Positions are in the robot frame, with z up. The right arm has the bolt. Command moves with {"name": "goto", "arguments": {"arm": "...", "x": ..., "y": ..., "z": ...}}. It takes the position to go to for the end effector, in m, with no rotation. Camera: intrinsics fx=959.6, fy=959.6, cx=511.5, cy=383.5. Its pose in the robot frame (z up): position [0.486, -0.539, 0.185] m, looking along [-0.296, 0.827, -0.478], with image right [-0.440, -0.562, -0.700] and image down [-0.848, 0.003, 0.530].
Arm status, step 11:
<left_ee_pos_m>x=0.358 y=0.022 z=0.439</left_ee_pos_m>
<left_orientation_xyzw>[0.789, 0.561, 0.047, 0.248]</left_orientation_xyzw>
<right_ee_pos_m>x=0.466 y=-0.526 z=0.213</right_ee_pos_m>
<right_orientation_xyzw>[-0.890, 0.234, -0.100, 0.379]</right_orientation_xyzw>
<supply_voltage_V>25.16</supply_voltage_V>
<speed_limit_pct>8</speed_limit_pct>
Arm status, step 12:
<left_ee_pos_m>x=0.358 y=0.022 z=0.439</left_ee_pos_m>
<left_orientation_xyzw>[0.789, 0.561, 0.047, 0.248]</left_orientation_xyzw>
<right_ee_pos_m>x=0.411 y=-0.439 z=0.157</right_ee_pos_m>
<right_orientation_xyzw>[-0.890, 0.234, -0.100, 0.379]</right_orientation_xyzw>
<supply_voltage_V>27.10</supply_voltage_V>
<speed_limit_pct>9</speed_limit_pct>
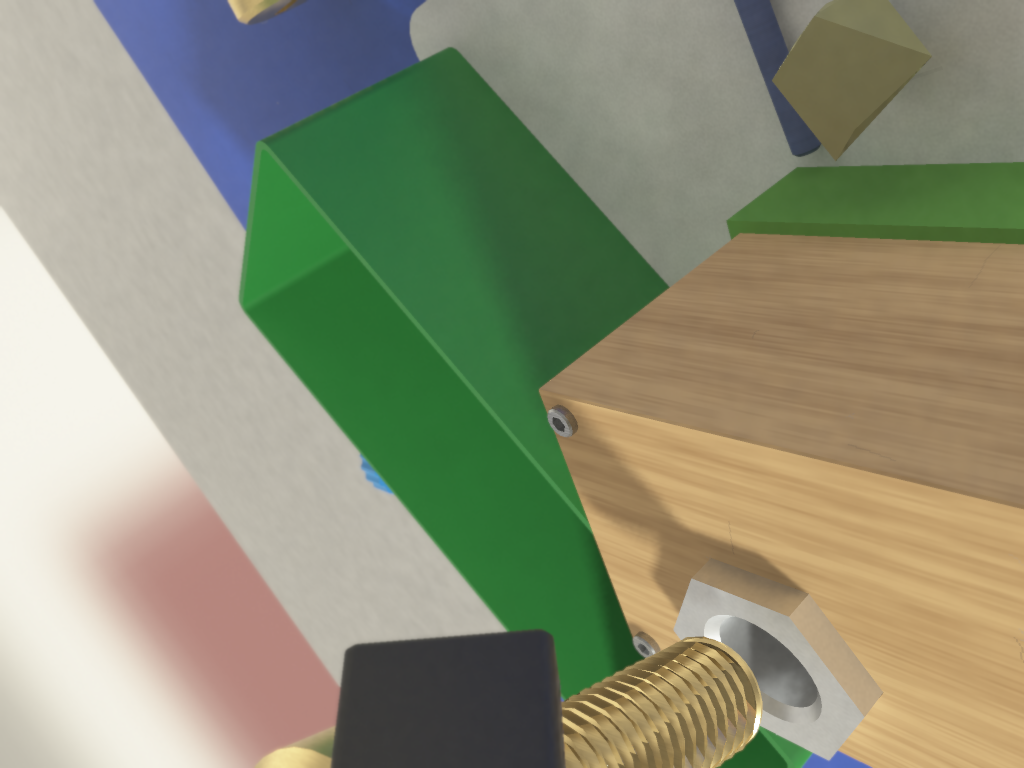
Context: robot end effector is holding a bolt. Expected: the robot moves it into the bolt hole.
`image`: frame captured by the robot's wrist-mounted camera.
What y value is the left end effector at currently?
0.022

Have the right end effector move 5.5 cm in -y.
{"name": "goto", "arguments": {"arm": "right", "x": 0.411, "y": -0.494, "z": 0.157}}

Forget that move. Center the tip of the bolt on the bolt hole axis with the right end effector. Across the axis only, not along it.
{"name": "goto", "arguments": {"arm": "right", "x": 0.407, "y": -0.439, "z": 0.157}}
